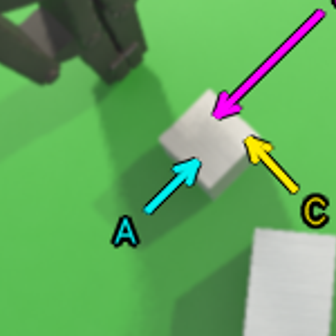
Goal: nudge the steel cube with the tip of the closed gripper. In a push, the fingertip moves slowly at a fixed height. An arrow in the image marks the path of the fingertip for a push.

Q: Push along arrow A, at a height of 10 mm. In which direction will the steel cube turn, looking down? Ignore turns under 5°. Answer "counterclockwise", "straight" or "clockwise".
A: straight
